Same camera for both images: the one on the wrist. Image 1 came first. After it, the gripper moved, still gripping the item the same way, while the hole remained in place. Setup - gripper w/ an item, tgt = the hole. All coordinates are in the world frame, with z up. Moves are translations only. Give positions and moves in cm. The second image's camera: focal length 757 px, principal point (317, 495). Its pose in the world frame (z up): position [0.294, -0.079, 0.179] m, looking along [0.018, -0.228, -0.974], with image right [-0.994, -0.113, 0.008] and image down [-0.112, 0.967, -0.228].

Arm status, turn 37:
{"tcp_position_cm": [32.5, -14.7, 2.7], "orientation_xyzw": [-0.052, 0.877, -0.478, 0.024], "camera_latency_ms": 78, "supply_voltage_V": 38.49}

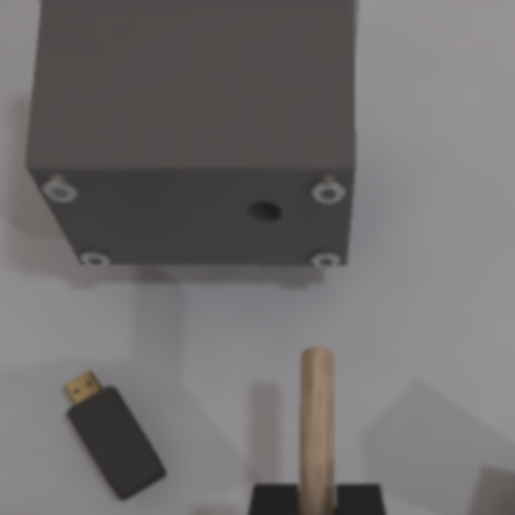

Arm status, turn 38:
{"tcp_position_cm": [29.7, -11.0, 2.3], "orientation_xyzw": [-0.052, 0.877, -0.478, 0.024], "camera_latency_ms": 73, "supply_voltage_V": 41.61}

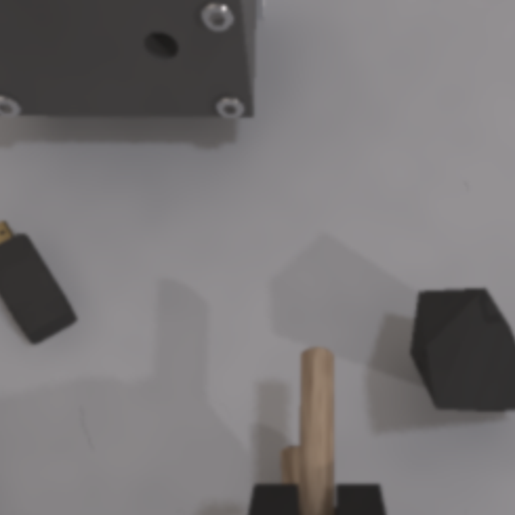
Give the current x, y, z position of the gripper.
[29.7, -11.0, 2.3]
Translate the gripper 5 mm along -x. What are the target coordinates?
[29.2, -11.0, 2.3]
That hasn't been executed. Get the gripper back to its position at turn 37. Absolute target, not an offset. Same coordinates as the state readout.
[32.5, -14.7, 2.7]
